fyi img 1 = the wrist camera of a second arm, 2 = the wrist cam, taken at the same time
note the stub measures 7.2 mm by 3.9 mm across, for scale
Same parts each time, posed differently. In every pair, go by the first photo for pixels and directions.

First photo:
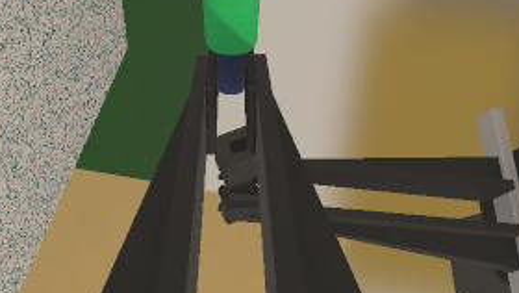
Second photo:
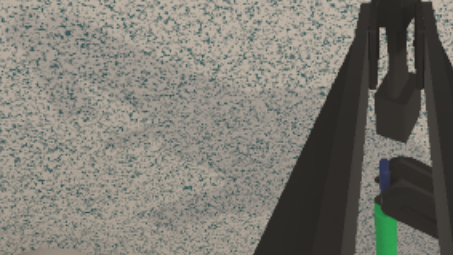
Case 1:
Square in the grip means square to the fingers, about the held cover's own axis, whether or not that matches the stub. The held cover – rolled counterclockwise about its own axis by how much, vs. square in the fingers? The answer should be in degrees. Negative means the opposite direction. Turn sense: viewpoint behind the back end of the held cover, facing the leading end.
-22
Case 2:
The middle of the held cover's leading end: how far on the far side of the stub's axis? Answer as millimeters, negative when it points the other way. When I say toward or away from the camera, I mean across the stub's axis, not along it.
-5.5
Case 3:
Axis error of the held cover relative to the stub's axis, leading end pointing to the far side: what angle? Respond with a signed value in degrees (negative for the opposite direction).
0
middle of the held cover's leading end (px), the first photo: (241, 144)

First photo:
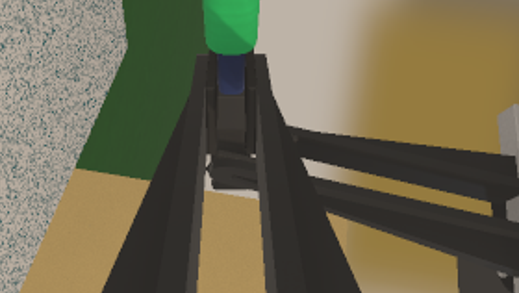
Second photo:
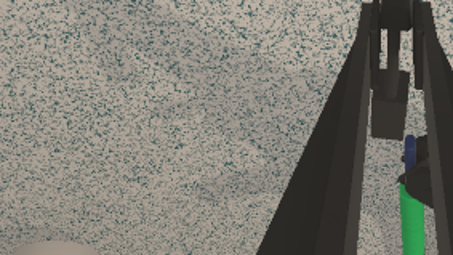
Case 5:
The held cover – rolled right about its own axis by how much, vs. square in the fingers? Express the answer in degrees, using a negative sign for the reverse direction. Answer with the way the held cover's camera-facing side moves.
6
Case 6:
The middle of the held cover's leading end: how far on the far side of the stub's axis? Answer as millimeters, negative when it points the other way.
7.1
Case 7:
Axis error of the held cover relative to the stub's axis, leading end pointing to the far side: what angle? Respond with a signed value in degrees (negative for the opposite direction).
5
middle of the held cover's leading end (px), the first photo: (230, 81)

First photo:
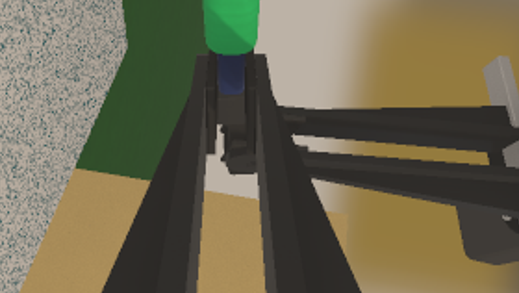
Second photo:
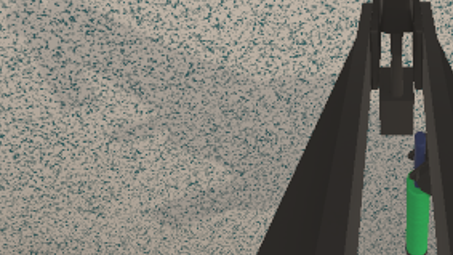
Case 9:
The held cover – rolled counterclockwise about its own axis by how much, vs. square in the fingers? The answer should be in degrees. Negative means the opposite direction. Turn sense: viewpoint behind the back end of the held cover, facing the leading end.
0
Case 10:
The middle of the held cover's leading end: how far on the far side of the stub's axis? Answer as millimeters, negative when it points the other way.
8.6
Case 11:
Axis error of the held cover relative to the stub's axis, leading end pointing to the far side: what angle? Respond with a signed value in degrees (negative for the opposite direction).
0
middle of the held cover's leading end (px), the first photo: (235, 81)

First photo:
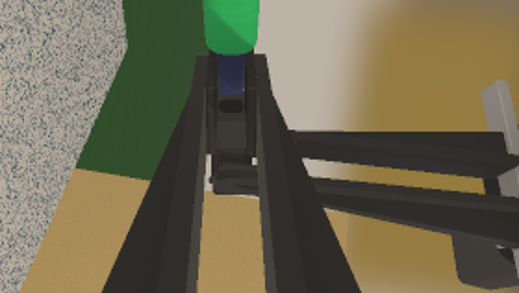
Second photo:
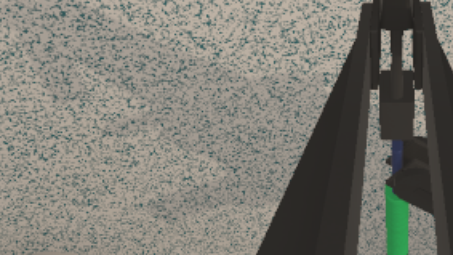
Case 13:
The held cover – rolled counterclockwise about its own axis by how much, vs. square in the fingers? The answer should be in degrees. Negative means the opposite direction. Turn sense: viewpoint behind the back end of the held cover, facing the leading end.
0
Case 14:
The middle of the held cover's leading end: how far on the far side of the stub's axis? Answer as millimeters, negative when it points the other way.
0.0
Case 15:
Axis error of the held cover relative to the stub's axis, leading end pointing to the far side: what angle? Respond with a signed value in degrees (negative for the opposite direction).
0
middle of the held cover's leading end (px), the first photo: (231, 106)

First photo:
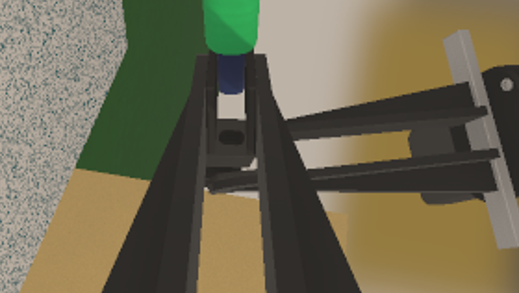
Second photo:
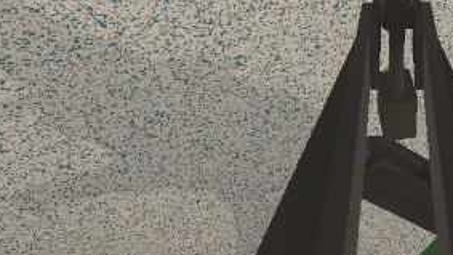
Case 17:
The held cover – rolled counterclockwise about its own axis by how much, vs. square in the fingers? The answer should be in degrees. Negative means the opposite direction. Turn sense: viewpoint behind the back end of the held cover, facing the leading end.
11
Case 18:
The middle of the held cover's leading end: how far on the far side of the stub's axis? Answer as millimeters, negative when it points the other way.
-9.4
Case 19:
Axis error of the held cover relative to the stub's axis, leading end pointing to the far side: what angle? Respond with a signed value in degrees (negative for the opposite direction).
-11
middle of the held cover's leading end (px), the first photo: (231, 137)
